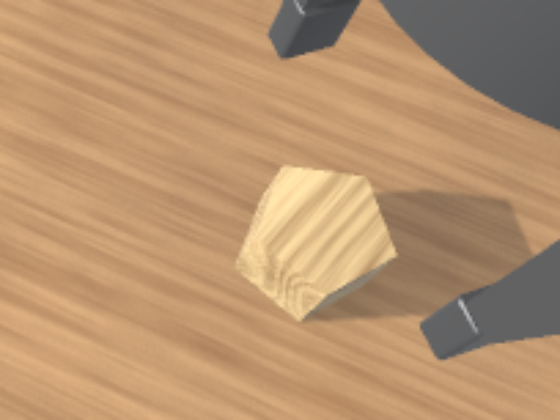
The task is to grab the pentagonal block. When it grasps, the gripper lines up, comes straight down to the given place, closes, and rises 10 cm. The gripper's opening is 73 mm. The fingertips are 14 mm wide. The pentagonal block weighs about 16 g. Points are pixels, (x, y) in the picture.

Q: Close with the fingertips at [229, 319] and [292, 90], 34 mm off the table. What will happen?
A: The fingers miss it, and close on air.
